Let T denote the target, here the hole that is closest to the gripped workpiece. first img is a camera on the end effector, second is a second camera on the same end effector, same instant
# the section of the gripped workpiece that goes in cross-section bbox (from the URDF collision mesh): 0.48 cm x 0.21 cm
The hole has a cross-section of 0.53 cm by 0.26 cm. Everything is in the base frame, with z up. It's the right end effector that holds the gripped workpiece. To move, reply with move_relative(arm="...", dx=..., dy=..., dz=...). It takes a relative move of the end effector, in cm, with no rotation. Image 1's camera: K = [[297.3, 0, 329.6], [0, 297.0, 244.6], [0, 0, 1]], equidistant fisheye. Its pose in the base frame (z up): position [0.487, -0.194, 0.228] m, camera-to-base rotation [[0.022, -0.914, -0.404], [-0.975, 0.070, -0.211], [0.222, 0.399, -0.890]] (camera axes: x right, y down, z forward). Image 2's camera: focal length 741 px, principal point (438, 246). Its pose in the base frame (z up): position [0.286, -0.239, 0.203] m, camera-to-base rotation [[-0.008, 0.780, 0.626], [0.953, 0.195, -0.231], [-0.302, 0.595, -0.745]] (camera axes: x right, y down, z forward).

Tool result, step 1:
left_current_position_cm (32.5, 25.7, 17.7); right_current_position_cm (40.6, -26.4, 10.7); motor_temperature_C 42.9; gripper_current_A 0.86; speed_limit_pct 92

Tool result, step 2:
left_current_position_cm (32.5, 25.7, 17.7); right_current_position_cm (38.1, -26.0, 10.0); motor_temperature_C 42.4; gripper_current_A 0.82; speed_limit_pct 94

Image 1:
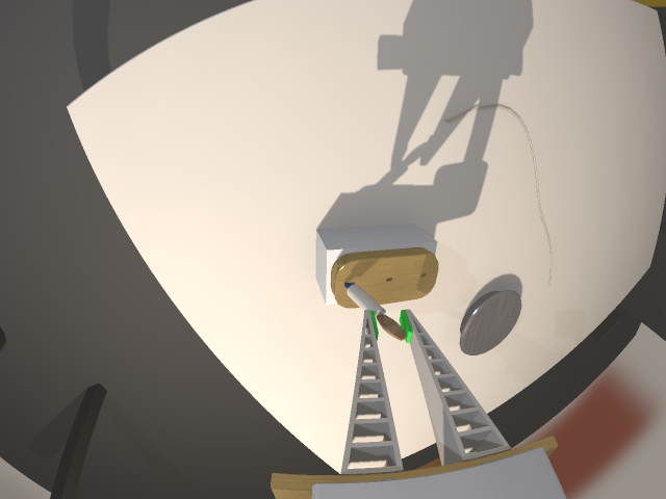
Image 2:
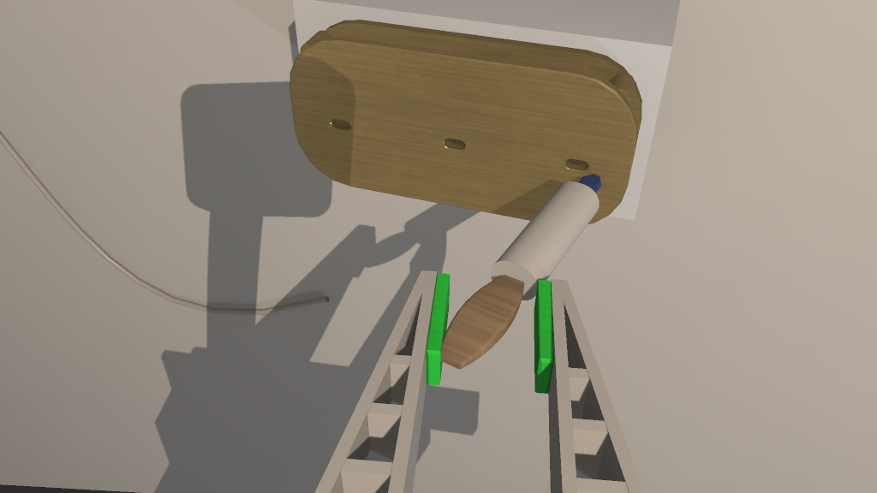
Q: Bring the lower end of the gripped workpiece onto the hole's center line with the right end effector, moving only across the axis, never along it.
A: move_relative(arm="right", dx=-0.2, dy=-0.5, dz=0.0)

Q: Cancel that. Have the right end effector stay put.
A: move_relative(arm="right", dx=0.0, dy=0.0, dz=0.0)
